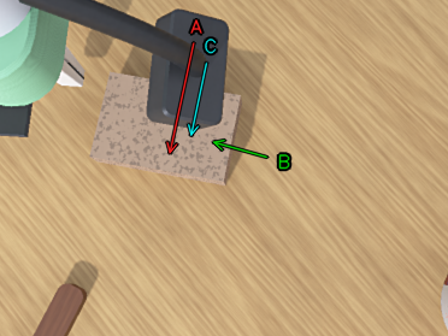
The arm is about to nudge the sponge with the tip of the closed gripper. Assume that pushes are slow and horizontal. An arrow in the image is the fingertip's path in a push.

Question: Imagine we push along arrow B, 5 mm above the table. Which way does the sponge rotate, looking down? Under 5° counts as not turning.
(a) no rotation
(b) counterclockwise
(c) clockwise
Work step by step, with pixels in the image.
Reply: The push goes from (266, 157) to (214, 142).
In the image, it goes mostly left.
The center of mass is at (168, 129).
The push's line passes through the center of mass.
Pushing left, through the center of mass, slides it with almost no turn.
Answer: a
